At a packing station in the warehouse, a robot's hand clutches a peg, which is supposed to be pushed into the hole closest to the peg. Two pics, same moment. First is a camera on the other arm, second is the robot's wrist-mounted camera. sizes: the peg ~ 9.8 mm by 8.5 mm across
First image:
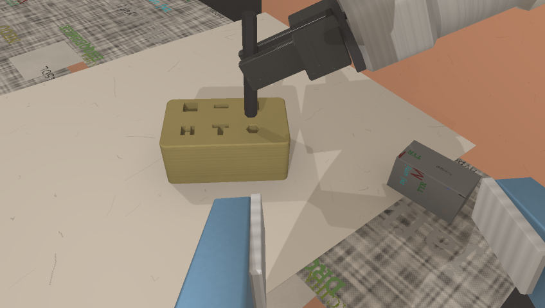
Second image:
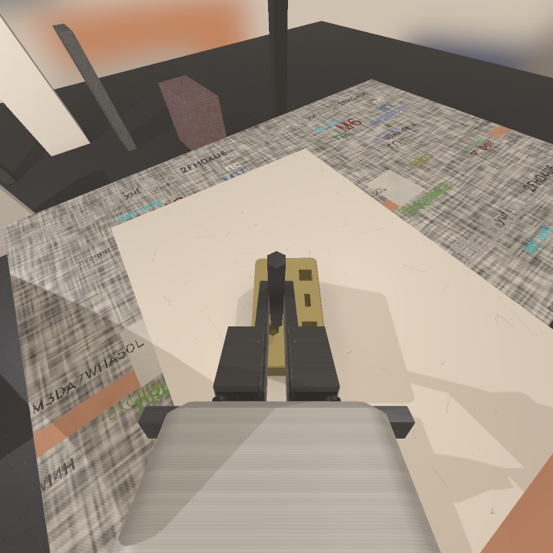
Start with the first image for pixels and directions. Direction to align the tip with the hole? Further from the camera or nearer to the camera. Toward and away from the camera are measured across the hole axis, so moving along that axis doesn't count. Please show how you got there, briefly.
The first image: tip at [251, 114], hole at [252, 128]
The second image: tip at [276, 322], hole at [273, 329]
Let g be the gap along the axis, d the offset away from the first image's camera, and s the offset to the right in the first image
s ≈ -1.3 mm
In the first image it looks 11.3 mm out along the axis: 0.75 g + 0.66 d = 11.3
In the second image it looks 3.3 mm across the axis (right is positive): 0.99 d - 0.16 s = 3.3
Solving: g = 12.3 mm, d = 3.1 mm
Answer: Nearer
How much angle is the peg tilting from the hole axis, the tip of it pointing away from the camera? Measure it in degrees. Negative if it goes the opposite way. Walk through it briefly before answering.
If it were straight, the peg would be seen about 51° from end-on
It's seen about 52° from end-on
Its upper end leans 52 - 51 = 1° further from the camera, so its tip points nearer to the camera
Answer: -1
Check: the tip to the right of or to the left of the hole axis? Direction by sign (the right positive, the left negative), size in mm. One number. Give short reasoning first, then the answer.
Tip at [251, 114], hole at [252, 128]
Gap along the axis ≈ 12.3 mm
Pushed straight in, it lands at [251, 126]
Its miss has a component of 1.6 px to the left
Scale that way ≈ 1.26 px/mm
Offset = 1.6 / 1.26 = 1.3 mm
Answer: -1.3
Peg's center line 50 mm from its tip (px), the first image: [249, 56]
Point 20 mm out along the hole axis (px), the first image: [252, 108]
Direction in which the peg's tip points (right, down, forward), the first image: [-0.02, 0.73, 0.69]
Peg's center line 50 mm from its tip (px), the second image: [276, 291]
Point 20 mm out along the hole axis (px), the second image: [271, 320]
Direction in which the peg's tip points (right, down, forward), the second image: [0.00, 0.53, 0.85]
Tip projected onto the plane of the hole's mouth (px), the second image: [276, 327]
